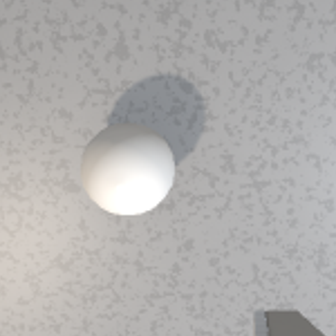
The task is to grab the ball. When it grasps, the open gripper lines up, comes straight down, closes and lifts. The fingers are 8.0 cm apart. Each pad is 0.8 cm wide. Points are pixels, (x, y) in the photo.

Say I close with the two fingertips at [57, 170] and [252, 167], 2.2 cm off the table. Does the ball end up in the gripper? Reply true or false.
true
